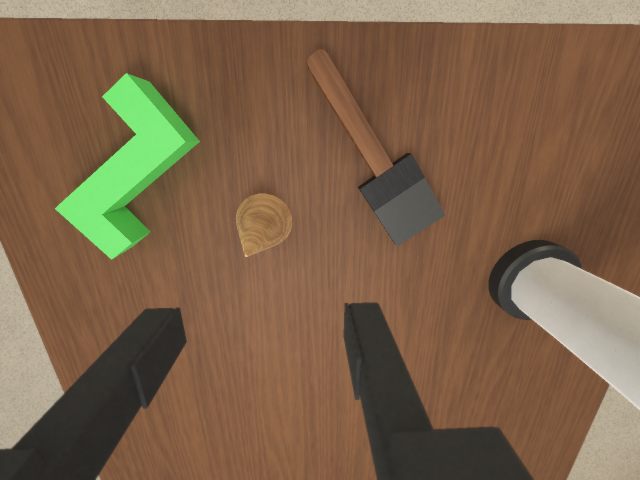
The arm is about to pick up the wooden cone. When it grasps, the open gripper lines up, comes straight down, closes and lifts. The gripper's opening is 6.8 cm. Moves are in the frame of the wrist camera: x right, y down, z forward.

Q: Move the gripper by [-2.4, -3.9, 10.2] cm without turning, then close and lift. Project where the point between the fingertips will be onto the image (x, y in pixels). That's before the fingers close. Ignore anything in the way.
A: [260, 235]

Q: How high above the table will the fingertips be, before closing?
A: 6.0 cm

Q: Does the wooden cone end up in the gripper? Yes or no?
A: Yes

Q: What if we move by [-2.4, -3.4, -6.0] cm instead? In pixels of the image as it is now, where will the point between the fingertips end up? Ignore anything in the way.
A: [94, 247]

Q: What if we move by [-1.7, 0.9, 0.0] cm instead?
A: [224, 342]

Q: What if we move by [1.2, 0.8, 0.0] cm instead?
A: [292, 341]

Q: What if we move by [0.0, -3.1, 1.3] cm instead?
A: [270, 248]
